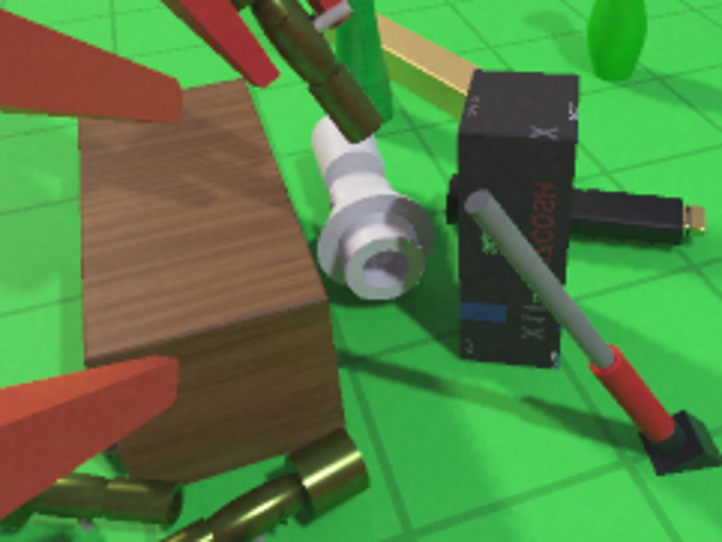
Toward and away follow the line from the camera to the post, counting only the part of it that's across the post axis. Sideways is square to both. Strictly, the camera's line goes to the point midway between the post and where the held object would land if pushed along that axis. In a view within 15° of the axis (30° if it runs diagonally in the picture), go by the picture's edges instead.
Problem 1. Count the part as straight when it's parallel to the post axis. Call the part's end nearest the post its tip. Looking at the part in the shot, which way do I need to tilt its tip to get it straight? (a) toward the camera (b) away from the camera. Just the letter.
b

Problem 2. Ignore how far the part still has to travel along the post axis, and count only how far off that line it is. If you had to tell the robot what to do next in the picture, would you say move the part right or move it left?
I'd say move it right.

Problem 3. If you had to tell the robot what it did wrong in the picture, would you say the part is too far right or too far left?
I'd say it's too far left.

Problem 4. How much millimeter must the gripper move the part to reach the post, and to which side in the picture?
8.2 mm to the right

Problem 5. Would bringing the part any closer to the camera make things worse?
No
